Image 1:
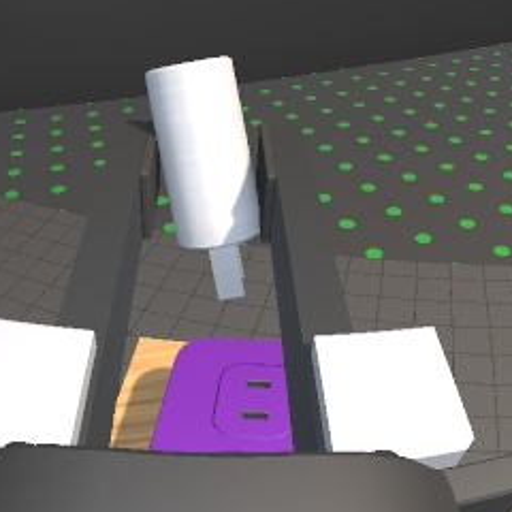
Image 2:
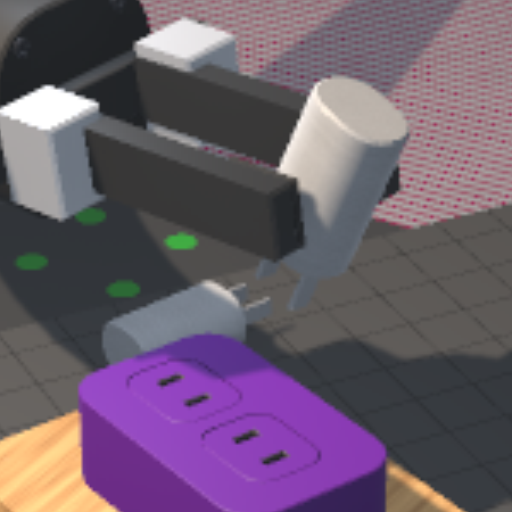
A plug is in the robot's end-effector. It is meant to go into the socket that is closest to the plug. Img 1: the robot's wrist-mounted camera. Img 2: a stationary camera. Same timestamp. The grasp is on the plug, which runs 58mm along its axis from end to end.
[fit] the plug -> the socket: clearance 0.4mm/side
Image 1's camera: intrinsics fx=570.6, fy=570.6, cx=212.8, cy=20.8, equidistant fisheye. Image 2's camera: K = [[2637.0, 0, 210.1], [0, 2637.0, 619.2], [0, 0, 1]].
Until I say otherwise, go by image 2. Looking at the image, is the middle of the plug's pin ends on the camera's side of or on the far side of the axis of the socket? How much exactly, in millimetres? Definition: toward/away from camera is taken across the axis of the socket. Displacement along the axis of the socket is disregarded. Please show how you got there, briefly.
Image 2: tip at [280, 291], socket at [260, 447]
Image 1: tip at [232, 288], socket at [256, 399]
Let g be the gap along the axis, d the offset away from image 2's camera, and s the offset to the right in image 2
s ≈ 5.1 mm
In image 2 it looks 39.5 mm out along the axis: 0.83 g + 0.55 d = 39.5
In image 1 it looks 28.7 mm out along the axis: 0.62 g - 0.59 d + 0.52 s = 28.7
Solving: g = 45.3 mm, d = 3.5 mm
Answer: far side, 3.5 mm

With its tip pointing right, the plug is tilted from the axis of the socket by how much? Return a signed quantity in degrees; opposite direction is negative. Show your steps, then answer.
Tip at [280, 291]
50 mm back along its center line: [350, 136]
If it were straight, that would be at [281, 112]
The difference has a component of 68.8 px right
At about 4.12 px/mm, that's 68.8 / 4.12 = 16.7 mm
Its back end leans asin(16.7 / 50) = 20° that way, so its tip points left
Answer: -20

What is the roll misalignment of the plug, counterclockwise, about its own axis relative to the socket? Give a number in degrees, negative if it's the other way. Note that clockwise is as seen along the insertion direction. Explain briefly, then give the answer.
Across its tip, its midline runs from [262, 274] to [298, 309]
Matched to the socket, that would run from [265, 273] to [295, 310]
So it's rolled about 8° counterclockwise
Answer: 8

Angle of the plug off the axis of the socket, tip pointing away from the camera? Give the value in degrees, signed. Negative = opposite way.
7

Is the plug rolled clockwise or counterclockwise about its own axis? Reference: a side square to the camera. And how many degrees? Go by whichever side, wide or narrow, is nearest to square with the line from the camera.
clockwise, 32 degrees
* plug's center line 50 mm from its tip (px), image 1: [194, 97]
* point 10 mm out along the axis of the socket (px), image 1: [256, 378]
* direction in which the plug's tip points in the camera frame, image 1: [0.19, 0.98, -0.10]
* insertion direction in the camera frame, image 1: [0.04, 0.97, 0.23]
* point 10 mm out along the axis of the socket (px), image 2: [260, 415]
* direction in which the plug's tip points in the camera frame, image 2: [-0.32, 0.67, 0.67]
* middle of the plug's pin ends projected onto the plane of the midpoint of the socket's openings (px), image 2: [279, 439]
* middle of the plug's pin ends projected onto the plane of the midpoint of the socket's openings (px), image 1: [235, 397]

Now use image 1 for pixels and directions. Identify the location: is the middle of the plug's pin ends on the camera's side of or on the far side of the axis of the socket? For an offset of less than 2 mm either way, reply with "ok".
ok

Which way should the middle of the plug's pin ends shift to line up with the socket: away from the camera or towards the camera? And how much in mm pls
towards, 0.9 mm
